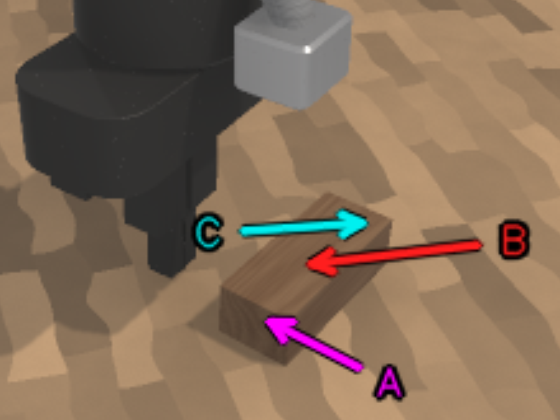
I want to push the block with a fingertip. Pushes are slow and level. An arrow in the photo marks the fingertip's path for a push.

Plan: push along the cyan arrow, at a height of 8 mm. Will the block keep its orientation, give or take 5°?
No
